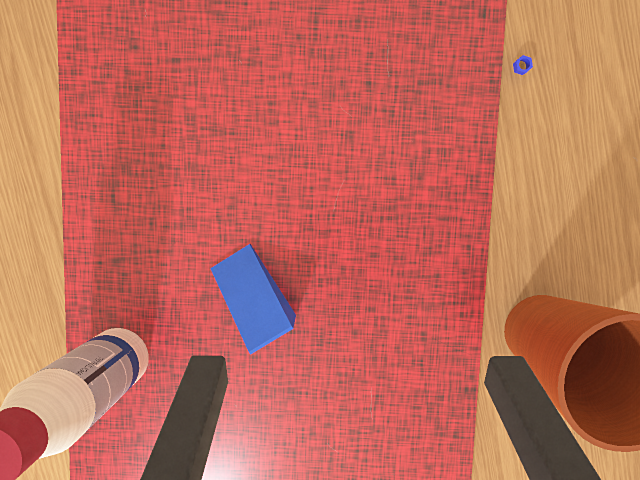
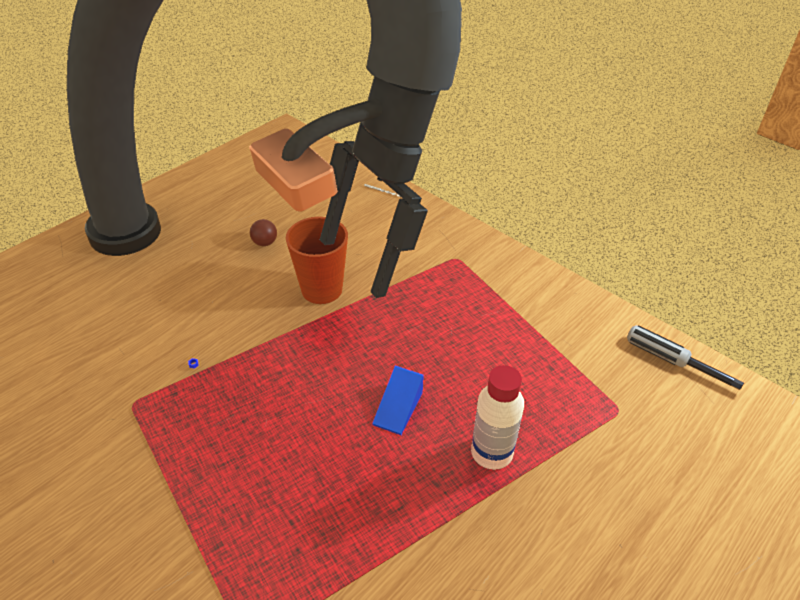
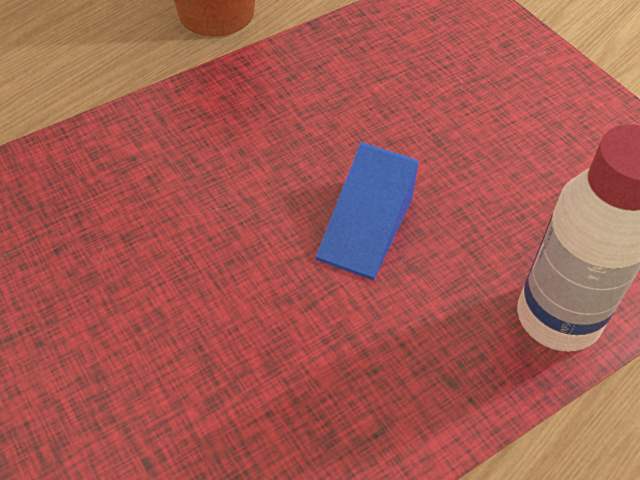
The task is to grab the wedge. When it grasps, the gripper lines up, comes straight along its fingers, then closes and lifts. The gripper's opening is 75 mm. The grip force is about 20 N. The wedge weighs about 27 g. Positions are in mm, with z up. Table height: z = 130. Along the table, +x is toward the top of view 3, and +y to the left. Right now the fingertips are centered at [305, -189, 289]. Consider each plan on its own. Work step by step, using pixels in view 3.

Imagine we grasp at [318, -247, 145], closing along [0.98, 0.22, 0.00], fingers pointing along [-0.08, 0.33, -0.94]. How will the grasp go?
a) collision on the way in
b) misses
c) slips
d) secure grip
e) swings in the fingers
Open fingertips: [372, 89] and [410, 188]
Their height above the table: 15 mm
Way in: a finger hits the wedge at [412, 174].
Answer: a

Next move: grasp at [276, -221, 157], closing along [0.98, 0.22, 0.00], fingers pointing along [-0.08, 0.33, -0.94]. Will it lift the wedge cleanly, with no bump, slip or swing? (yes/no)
Open fingertips: [327, 127] and [364, 240]
Their height above the table: 27 mm
Way in: clear.
Between the pads: nothing. They close 1 mm to the side of it.
Answer: no

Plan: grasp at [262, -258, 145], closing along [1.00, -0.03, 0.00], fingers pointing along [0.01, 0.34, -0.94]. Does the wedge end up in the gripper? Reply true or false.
Open fingertips: [423, 280] and [416, 161]
Their height above the table: 15 mm
Way in: clear.
The fingers overlap it by 12 mm from their tips.
They meet a corner or a slope.
That's too steep for friction to hold.
Answer: false
